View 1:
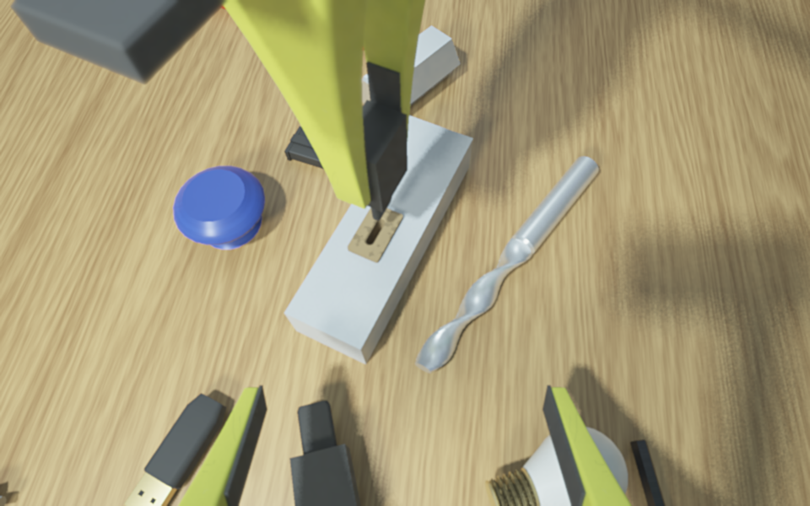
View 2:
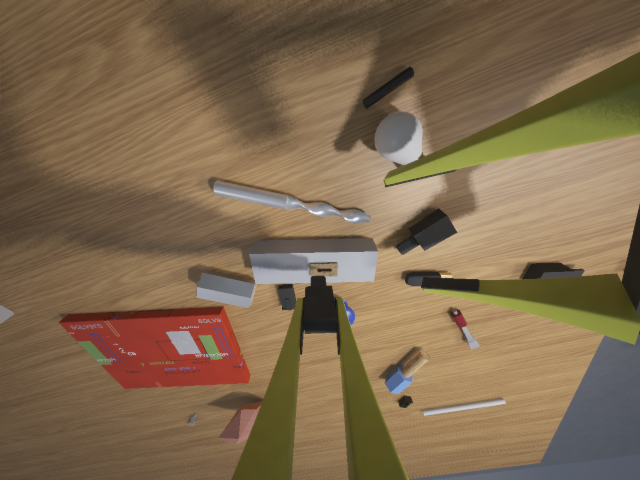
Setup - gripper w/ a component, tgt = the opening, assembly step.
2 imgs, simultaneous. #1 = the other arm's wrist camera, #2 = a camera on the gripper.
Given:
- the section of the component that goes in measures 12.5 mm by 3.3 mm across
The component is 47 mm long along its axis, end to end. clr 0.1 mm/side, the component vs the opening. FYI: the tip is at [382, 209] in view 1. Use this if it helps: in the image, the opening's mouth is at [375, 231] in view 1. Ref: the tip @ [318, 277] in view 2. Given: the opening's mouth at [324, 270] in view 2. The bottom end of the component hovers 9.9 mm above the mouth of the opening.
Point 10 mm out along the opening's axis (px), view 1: [373, 218]
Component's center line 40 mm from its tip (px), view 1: [373, 144]
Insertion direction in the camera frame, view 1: [0.03, 0.45, 0.89]
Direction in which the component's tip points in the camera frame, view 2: [-0.04, -0.51, 0.86]
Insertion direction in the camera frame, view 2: [-0.02, -0.52, 0.86]
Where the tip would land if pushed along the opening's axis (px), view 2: [317, 269]
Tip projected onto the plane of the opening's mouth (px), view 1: [384, 222]
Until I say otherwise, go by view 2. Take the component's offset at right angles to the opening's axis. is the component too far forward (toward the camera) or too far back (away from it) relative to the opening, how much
too far forward, 1.4 mm
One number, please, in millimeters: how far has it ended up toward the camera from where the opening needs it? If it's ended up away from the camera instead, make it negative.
+1.4 mm
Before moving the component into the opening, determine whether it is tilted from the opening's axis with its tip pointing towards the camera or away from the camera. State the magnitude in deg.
0 degrees
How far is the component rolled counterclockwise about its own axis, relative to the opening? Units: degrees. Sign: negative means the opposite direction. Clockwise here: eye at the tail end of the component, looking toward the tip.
-1
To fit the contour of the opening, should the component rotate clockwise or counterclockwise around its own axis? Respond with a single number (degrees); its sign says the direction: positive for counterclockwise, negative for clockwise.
1
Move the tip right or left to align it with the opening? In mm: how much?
Right, 5.2 mm
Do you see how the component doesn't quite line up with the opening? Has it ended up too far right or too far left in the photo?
It's ended up too far left.
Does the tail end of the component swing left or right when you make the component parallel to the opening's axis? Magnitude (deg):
Left, 1 degree
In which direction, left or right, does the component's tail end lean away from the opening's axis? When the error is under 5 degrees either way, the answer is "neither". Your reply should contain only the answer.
neither
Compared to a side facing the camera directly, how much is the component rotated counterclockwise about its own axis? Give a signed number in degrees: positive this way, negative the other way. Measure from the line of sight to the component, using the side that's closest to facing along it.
-2
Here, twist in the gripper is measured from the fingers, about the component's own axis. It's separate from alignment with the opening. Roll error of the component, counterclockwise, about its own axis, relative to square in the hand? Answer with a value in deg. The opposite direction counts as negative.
0
